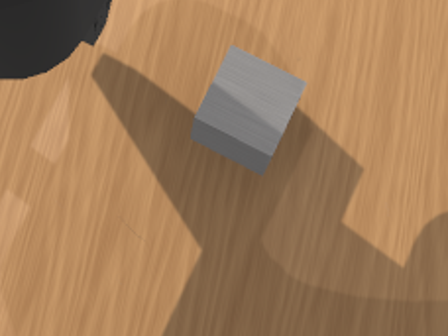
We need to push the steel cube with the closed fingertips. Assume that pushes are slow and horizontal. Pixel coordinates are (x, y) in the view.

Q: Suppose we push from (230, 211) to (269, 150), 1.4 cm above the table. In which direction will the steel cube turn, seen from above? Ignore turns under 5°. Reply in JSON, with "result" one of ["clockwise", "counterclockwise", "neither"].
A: {"result": "counterclockwise"}
